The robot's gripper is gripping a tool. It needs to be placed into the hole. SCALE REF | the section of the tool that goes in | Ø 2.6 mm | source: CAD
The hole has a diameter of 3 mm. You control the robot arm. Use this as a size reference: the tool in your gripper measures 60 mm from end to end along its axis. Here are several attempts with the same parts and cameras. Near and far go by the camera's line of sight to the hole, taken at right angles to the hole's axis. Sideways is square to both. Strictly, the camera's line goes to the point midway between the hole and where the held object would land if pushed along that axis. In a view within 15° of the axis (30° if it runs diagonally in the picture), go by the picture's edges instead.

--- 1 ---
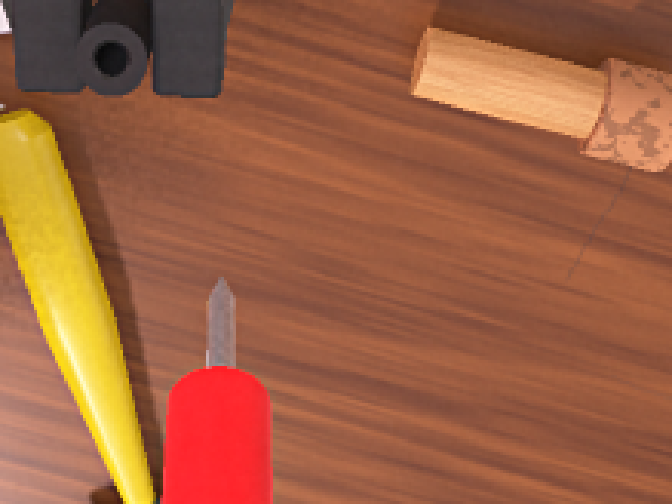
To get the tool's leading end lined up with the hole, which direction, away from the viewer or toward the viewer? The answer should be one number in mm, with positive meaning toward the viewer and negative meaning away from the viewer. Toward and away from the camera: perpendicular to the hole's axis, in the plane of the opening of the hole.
17.4
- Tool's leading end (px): (221, 277)

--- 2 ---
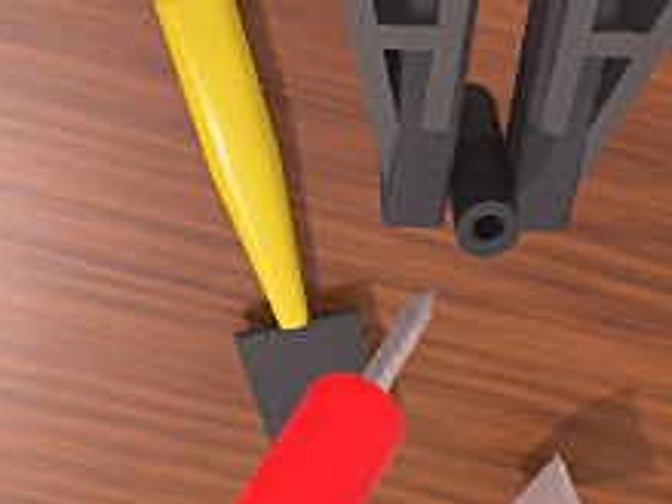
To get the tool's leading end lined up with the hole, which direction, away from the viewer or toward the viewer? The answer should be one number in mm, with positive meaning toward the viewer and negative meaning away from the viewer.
-5.1
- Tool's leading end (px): (432, 288)

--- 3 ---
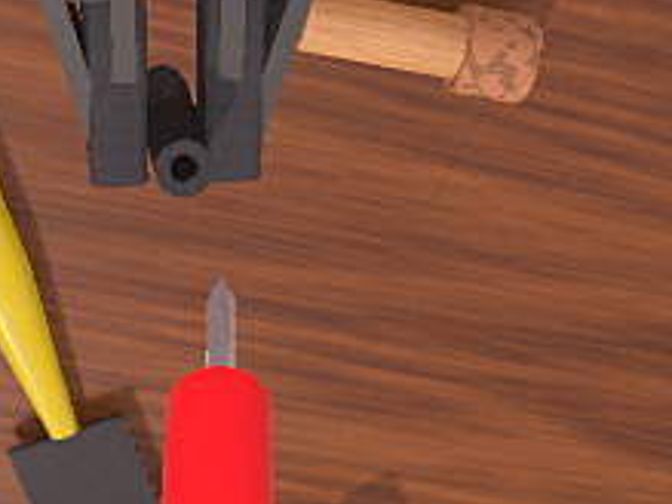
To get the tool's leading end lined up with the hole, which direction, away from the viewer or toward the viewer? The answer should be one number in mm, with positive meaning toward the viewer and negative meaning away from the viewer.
-1.4
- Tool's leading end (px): (221, 277)

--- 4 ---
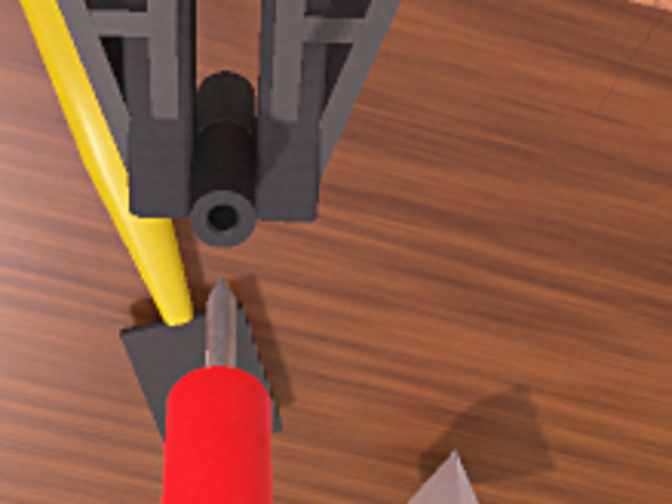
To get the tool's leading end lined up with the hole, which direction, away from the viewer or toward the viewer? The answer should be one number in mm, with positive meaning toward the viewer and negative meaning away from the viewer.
0.0
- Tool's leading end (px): (221, 277)

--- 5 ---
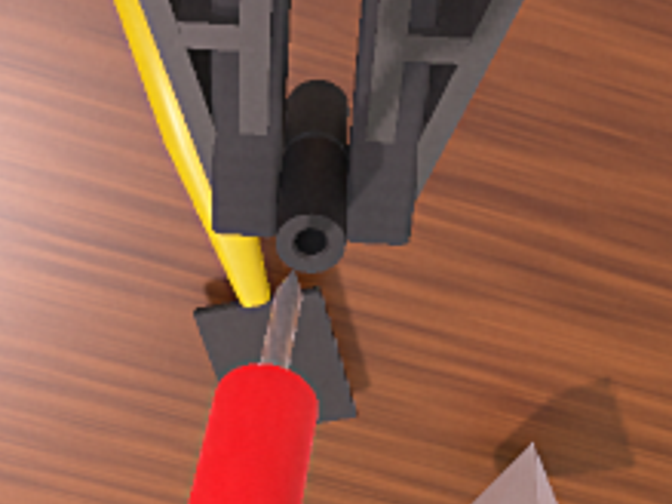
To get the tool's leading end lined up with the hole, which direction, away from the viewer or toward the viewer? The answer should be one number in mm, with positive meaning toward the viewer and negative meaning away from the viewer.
2.6
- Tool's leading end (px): (293, 271)

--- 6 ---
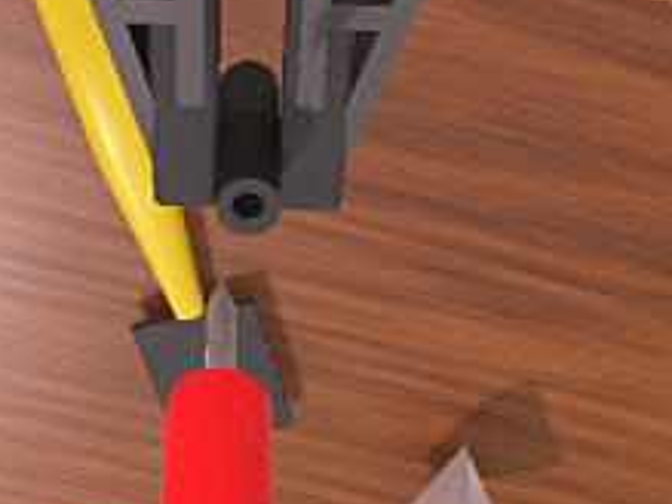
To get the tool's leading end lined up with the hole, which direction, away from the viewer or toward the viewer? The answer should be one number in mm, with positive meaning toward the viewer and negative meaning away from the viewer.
1.3
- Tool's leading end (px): (221, 282)

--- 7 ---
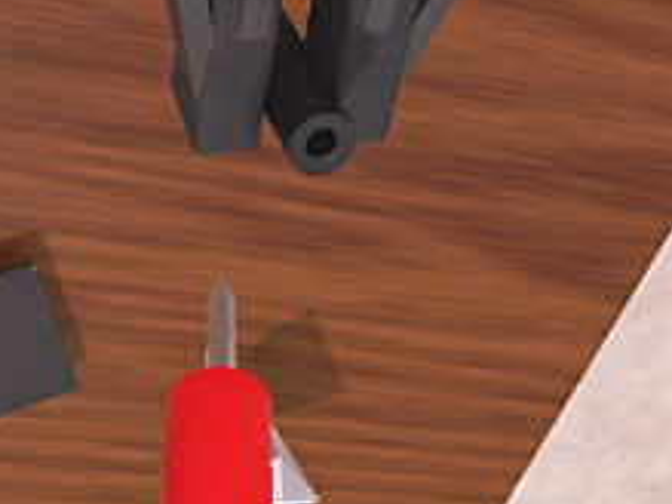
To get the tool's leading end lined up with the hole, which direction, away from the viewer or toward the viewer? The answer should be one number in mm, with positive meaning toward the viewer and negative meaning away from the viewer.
6.7
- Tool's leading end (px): (221, 277)

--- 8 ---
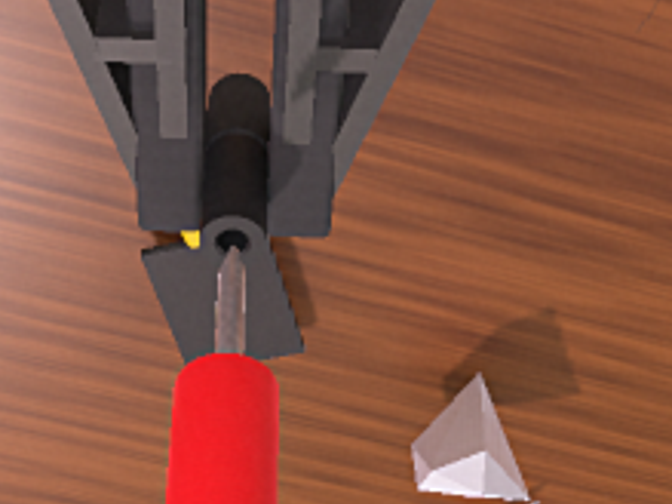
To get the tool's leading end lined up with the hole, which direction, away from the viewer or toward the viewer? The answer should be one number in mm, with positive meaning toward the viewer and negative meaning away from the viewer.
-3.7
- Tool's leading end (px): (233, 246)
